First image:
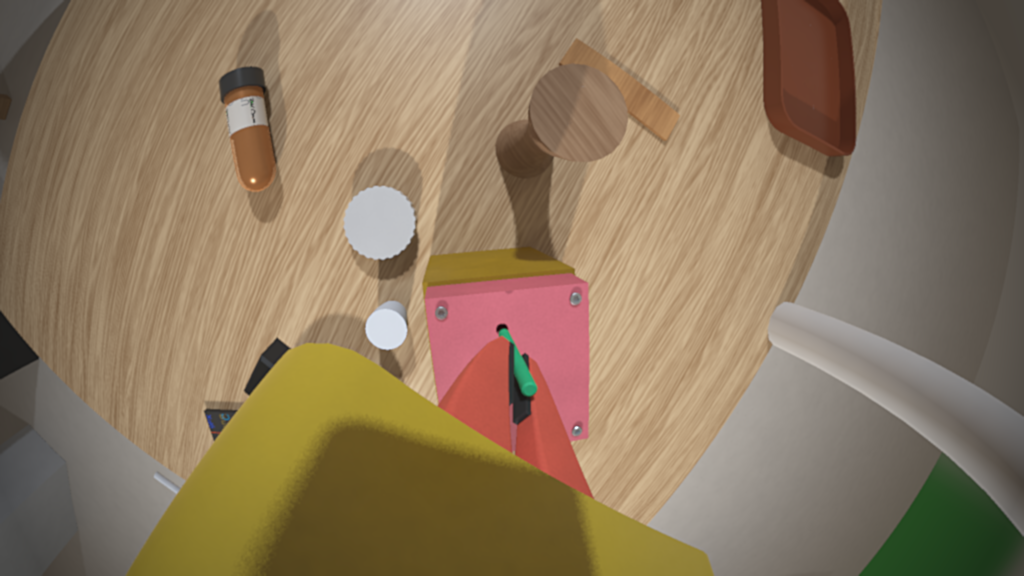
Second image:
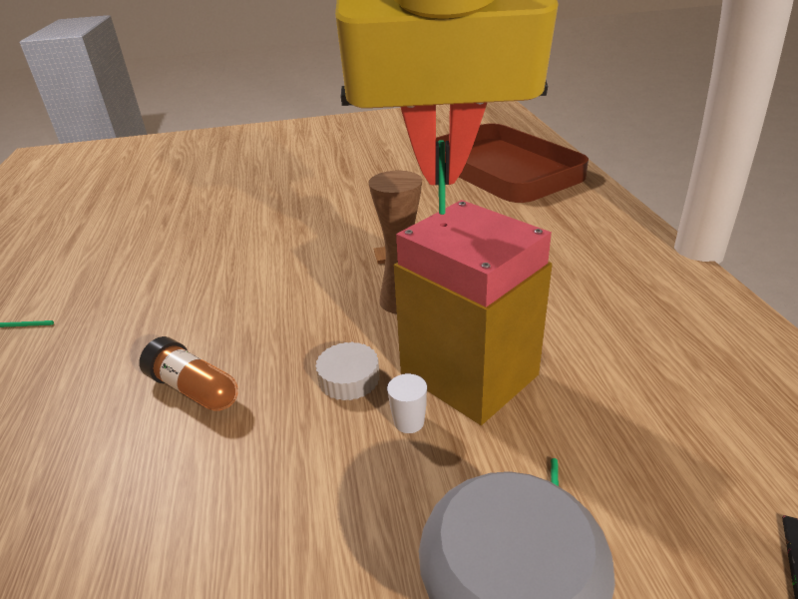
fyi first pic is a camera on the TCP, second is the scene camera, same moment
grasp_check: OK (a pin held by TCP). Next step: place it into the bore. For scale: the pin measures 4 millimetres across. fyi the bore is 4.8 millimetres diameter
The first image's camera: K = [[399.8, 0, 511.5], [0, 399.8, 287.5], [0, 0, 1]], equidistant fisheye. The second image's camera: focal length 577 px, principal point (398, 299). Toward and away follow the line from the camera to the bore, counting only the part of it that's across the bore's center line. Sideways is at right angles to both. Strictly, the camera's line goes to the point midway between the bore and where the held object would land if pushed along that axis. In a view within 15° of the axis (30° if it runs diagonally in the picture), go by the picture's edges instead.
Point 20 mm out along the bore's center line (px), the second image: (443, 195)
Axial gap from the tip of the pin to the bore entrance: 7.6 mm
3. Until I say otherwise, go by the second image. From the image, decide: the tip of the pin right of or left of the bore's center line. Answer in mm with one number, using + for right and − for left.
-0.8
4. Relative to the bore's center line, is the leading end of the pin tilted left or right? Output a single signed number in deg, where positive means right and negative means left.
0
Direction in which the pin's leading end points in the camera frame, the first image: [-0.16, -0.20, 0.97]
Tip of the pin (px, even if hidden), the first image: (503, 334)
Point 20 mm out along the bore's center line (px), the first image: (510, 347)
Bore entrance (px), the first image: (502, 329)
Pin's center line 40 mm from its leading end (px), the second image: (441, 150)
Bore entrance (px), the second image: (443, 224)
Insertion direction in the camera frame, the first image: [-0.16, -0.20, 0.97]
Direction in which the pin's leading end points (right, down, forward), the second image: [0.06, 0.82, 0.57]
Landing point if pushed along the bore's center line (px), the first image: (500, 327)
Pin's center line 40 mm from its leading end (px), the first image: (525, 381)
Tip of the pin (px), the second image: (442, 213)
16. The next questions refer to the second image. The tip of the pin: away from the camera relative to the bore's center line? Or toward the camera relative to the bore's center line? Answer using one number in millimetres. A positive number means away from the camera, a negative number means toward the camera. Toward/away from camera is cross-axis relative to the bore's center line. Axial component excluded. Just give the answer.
0.2
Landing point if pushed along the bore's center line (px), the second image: (442, 224)
